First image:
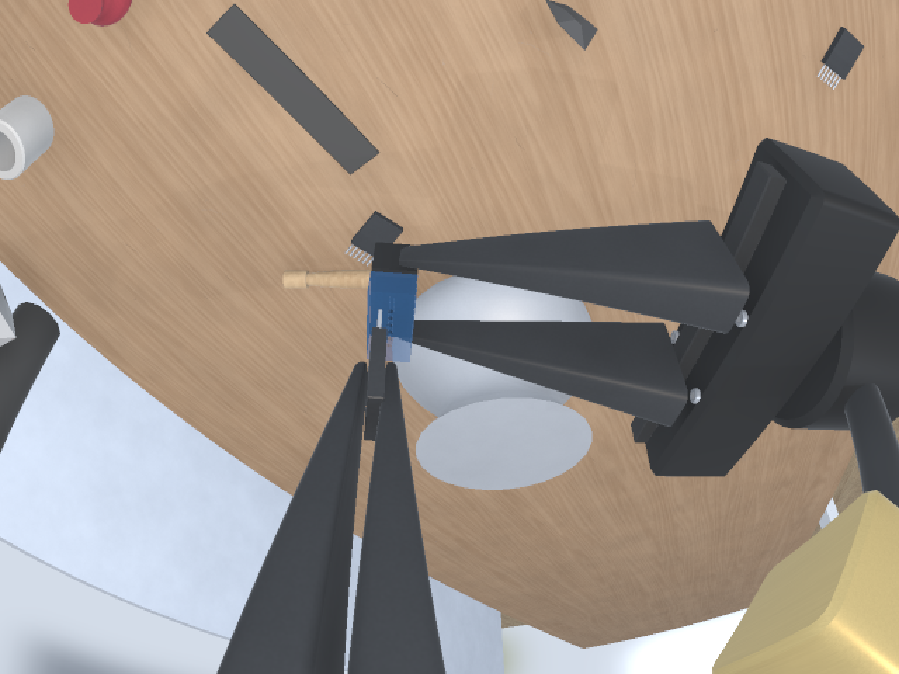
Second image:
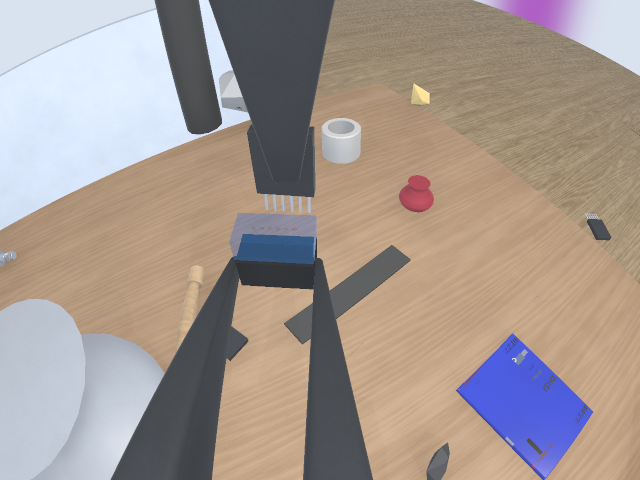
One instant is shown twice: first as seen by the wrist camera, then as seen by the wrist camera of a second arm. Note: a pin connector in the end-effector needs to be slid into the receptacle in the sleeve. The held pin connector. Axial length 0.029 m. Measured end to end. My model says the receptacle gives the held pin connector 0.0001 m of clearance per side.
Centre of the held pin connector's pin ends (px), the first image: (378, 329)
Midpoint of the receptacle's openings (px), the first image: (389, 329)
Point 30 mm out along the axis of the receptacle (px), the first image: (381, 418)
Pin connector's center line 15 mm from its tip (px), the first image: (375, 373)
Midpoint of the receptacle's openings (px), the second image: (273, 228)
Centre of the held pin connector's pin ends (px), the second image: (288, 210)
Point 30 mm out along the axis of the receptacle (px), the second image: (262, 145)
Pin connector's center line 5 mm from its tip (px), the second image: (286, 198)
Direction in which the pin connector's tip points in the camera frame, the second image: [0.01, 0.64, 0.77]
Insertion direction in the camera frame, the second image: [0.00, 0.67, 0.75]
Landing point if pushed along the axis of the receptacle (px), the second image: (289, 222)
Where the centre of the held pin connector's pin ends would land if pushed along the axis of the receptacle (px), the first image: (379, 316)
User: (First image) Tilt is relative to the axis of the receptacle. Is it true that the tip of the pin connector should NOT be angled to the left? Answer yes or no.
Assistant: yes
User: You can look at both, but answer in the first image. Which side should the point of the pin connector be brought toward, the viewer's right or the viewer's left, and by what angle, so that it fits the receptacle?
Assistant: The viewer's right, 2°
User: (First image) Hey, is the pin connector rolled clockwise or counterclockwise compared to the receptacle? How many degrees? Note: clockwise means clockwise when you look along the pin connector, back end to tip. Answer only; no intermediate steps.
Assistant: 3° clockwise
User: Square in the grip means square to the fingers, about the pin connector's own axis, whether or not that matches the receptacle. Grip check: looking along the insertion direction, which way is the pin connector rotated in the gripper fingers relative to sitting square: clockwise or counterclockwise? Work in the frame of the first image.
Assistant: Clockwise
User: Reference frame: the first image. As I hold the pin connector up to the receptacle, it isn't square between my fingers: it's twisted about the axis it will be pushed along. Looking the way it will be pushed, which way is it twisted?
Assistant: Clockwise
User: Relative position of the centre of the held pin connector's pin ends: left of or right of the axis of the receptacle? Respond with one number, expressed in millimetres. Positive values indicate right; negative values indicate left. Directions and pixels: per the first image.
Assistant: -3
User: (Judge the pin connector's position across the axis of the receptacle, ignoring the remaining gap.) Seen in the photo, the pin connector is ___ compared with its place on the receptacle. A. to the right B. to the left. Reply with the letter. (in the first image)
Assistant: B
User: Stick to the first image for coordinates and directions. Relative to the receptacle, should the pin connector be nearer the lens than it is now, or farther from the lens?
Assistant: Farther
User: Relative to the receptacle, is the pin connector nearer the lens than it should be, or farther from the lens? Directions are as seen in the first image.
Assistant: Nearer
